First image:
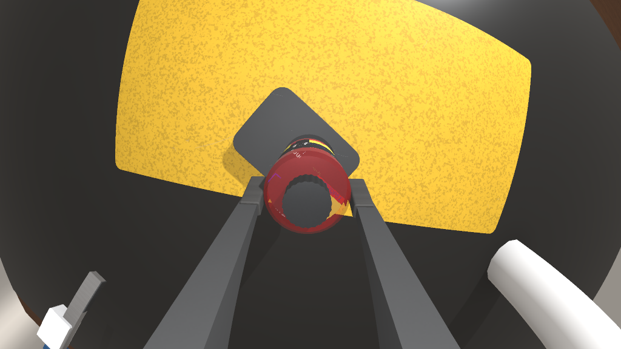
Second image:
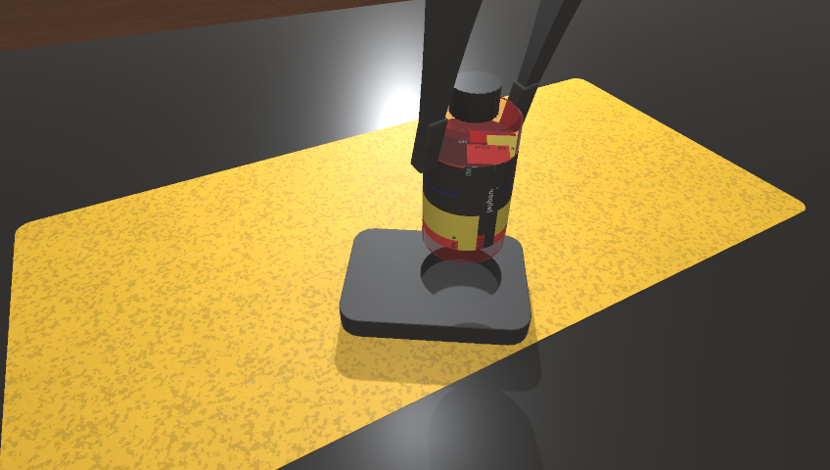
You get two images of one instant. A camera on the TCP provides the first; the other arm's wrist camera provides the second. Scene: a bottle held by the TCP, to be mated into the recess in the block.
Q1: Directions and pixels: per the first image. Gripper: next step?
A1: It's lined up and straight, so push it straight in.
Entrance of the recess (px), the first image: (308, 160)
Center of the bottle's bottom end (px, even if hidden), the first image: (307, 165)
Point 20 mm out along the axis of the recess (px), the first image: (308, 165)
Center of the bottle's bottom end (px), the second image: (462, 237)
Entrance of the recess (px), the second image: (460, 272)
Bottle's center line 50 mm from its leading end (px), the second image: (470, 148)
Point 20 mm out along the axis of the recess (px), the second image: (463, 244)
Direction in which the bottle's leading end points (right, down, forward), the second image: [0.00, 0.76, 0.65]
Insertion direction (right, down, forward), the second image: [-0.01, 0.75, 0.66]
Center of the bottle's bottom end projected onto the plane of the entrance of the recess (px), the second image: (459, 272)
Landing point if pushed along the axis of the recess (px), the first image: (308, 159)
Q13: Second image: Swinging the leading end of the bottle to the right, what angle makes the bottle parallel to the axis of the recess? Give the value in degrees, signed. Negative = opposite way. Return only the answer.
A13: 0
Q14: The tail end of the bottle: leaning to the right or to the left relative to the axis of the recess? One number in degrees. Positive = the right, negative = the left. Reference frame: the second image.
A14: 0
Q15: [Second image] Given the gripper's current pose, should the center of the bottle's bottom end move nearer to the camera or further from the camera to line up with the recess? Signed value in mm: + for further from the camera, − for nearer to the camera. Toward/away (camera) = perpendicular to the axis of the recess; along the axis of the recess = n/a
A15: 0.2
